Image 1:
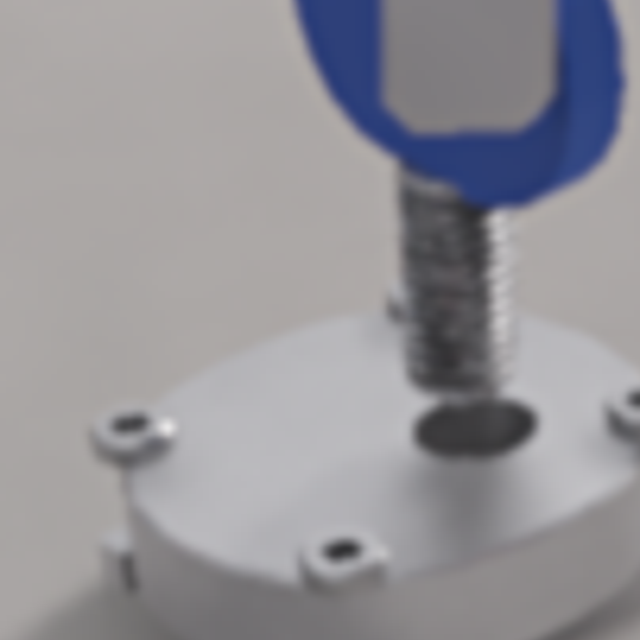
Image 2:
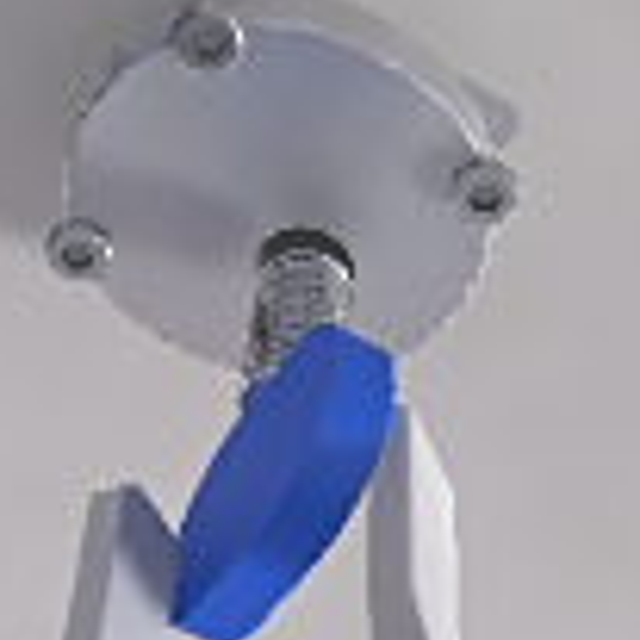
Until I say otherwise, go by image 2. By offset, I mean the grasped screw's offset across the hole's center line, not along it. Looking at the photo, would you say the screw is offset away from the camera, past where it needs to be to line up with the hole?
No
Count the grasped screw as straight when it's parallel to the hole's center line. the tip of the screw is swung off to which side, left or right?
right
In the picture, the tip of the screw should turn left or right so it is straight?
left
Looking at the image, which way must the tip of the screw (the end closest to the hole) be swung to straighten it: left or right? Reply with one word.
left
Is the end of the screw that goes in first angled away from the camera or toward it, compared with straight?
toward
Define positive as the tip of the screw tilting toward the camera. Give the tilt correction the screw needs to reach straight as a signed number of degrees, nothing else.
-4
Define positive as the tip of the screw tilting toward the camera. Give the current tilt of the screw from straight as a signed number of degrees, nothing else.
4
